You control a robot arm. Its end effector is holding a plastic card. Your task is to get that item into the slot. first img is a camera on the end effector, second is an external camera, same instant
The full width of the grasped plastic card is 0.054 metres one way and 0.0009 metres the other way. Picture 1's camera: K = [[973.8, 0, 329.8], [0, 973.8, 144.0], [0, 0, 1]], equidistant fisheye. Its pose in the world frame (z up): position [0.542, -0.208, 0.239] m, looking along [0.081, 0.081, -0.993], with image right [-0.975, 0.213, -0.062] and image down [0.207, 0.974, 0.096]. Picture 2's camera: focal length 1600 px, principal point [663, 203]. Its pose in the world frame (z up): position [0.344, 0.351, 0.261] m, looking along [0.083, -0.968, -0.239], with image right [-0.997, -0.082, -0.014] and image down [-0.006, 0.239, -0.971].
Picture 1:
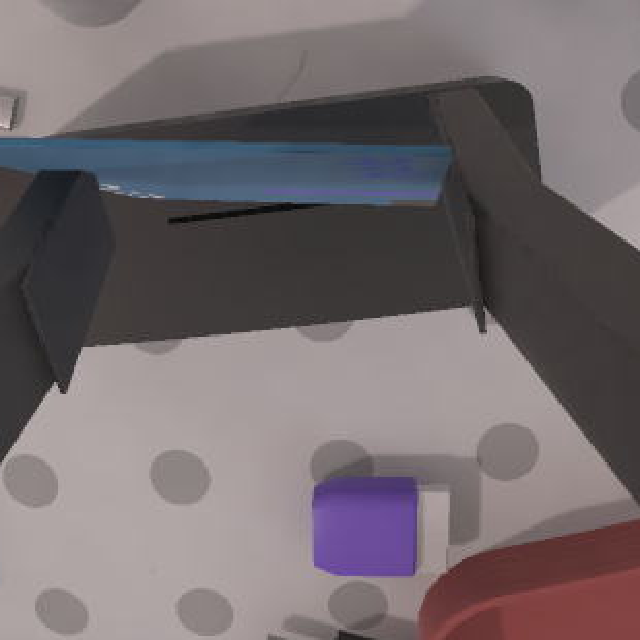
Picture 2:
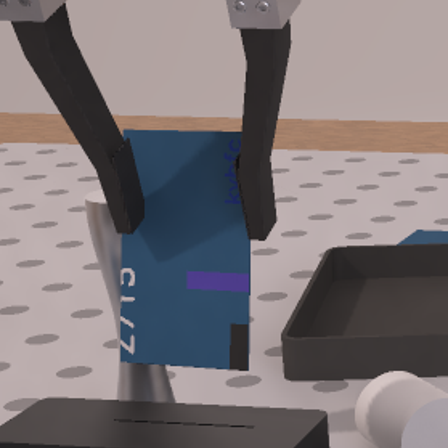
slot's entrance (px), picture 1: [298, 205]
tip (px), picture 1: [284, 200]
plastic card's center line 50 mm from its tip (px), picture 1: [232, 177]
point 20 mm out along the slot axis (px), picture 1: [288, 223]
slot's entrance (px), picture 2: [183, 423]
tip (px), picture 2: [183, 366]
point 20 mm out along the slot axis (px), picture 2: [178, 371]
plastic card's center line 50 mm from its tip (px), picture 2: [185, 229]
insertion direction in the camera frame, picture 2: [0.01, 0.97, 0.24]
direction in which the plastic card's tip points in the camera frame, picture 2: [-0.02, 1.00, 0.03]
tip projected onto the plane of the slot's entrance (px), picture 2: [188, 419]
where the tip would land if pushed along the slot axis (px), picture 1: [295, 184]
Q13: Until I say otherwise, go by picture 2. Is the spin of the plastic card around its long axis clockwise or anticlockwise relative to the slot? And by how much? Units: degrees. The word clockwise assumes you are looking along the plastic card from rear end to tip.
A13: clockwise, 9 deg
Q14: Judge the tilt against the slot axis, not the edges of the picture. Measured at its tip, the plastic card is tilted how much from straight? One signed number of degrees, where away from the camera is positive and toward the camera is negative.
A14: -11°
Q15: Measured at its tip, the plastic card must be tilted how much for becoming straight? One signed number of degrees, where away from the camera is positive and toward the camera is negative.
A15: +11°
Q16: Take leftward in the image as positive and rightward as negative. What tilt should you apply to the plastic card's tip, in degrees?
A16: -6°
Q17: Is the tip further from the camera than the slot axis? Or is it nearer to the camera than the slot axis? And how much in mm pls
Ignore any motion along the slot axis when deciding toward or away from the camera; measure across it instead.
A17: further, 3.9 mm
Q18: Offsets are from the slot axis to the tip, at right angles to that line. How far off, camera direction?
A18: 3.9 mm too far from the camera.
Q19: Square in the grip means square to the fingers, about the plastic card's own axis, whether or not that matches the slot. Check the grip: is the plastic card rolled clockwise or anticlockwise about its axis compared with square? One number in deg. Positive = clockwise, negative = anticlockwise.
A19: 11
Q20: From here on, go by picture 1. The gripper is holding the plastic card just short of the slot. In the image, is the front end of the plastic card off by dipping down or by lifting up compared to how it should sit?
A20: down
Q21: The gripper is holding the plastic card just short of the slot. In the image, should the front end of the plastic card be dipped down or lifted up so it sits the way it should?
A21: up
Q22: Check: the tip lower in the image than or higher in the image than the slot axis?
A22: higher
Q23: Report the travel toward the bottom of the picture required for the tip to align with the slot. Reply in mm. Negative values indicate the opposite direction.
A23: 4.3
